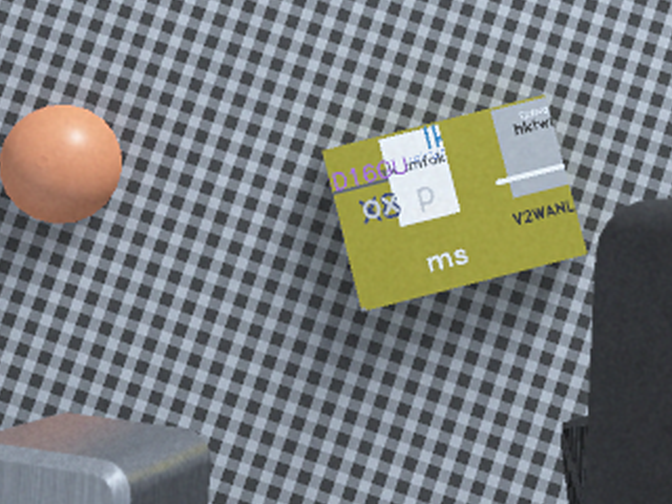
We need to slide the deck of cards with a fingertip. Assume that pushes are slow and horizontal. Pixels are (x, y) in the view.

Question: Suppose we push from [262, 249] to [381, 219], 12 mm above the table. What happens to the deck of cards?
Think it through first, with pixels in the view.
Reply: In the view, it goes mostly right.
The center of mass is at [452, 202].
The push's line passes through the center of mass.
Pushing right, through the center of mass, slides it with almost no turn.
Answer: It slides along with almost no turn.
